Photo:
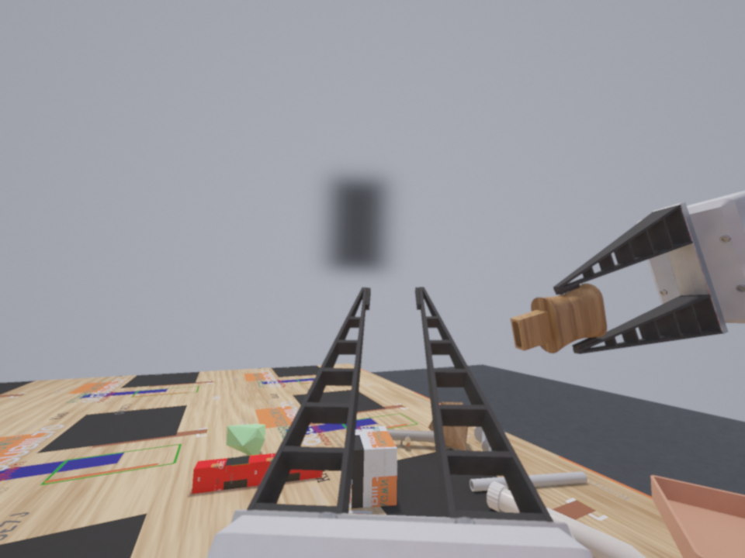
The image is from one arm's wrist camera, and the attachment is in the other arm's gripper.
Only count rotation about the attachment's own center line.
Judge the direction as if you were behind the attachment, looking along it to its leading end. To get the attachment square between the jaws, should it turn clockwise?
Yes

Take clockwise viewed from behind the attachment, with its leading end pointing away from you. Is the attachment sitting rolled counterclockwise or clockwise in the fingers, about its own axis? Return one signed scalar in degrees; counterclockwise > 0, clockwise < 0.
8

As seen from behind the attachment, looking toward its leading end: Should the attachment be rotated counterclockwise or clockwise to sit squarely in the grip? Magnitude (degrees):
Clockwise, 8°

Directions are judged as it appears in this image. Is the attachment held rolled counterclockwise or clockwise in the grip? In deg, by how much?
Clockwise, 8°
